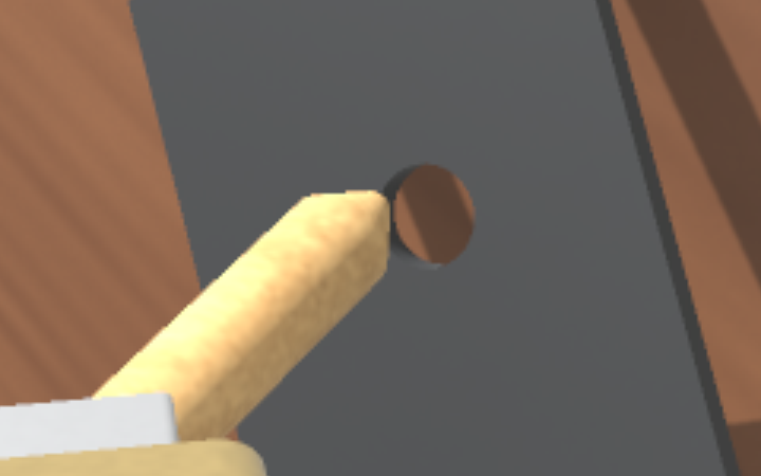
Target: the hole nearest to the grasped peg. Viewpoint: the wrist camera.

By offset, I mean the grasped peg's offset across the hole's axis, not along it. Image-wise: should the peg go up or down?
Down
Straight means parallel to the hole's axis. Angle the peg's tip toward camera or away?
away
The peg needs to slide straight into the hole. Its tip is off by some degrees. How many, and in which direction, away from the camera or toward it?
15 degrees, toward the camera.
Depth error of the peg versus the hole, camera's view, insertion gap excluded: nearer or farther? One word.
nearer
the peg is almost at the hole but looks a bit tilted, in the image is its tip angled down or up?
its tip is angled up.
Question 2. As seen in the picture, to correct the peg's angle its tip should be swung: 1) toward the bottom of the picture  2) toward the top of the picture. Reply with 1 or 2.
1
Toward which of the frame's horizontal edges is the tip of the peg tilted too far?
Toward the top edge
